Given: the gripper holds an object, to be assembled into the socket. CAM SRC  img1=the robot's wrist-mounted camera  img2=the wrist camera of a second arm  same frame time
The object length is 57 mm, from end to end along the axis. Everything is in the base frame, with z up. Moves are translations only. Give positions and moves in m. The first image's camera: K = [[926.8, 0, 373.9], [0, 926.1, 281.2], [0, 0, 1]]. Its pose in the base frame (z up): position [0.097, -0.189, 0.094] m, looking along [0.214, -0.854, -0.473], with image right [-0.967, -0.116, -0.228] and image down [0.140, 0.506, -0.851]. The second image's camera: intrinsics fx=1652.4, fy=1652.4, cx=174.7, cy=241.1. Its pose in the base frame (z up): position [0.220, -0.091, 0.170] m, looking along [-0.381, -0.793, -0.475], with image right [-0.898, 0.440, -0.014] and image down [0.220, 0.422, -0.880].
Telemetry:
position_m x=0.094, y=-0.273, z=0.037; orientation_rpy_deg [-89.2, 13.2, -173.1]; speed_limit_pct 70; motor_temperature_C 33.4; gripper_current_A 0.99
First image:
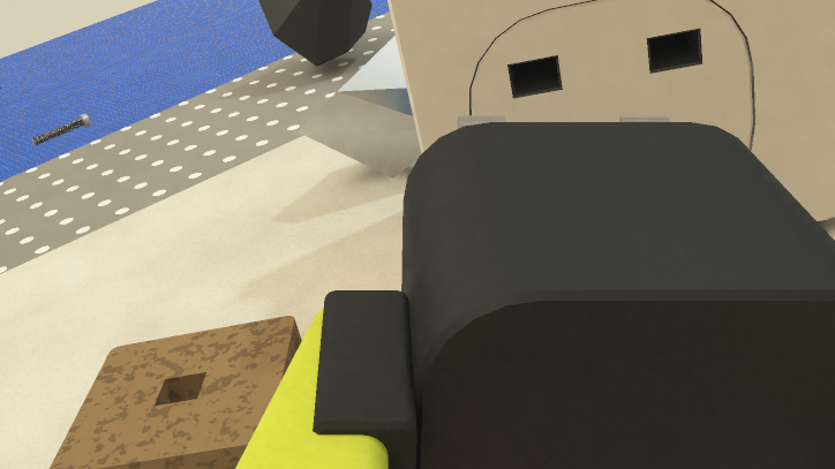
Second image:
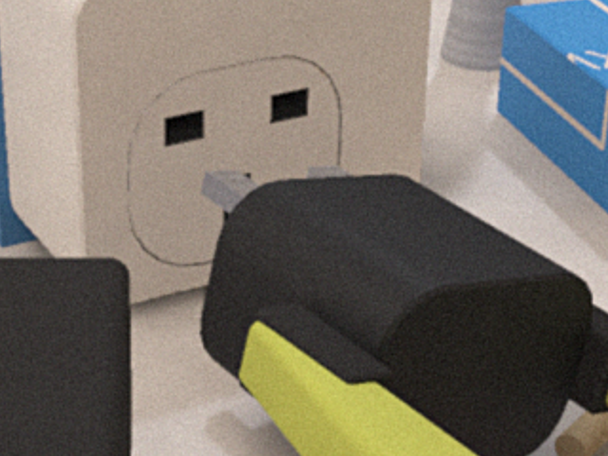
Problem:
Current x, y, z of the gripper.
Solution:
x=0.094, y=-0.273, z=0.037

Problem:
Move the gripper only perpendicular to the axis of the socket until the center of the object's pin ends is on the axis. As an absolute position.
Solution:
x=0.084, y=-0.273, z=0.036
